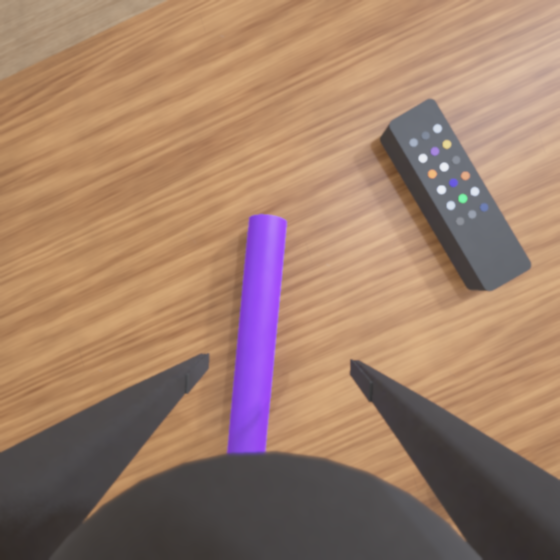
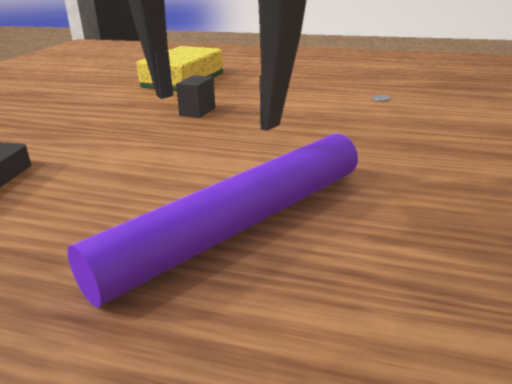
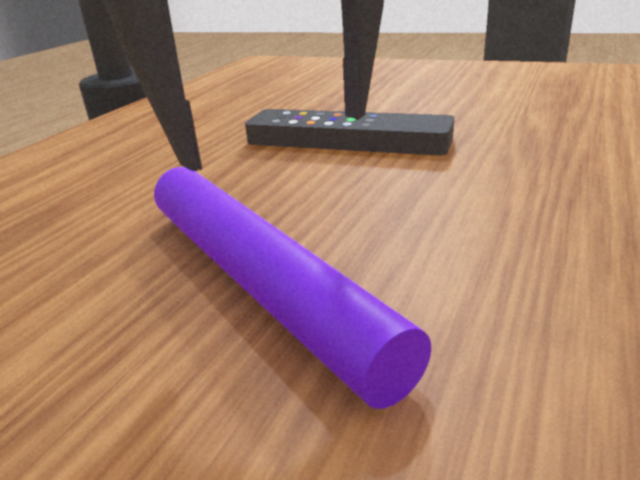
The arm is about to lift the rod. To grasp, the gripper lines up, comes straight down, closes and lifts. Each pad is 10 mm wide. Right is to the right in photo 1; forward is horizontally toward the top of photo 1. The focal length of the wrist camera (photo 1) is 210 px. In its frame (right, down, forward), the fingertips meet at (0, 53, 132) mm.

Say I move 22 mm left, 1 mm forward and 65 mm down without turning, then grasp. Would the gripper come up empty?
No.

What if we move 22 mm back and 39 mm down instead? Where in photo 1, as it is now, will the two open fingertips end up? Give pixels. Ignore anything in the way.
(226, 369) and (334, 374)

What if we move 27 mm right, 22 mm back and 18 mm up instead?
(248, 414) and (411, 422)

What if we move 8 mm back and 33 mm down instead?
(223, 354) and (336, 359)

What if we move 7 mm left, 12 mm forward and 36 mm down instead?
(216, 328) and (325, 333)

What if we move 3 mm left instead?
(204, 360) and (344, 366)

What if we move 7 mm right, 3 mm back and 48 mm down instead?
(237, 342) and (340, 346)

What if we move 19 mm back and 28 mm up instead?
(190, 420) and (367, 428)
